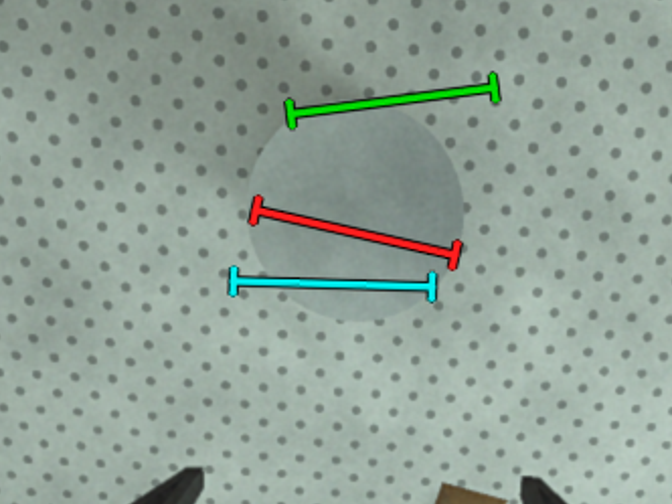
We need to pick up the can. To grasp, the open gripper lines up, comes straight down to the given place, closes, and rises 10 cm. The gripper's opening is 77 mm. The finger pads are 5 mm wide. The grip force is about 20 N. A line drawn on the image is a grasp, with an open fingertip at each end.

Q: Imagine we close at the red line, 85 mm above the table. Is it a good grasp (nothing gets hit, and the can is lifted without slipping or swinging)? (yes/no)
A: yes
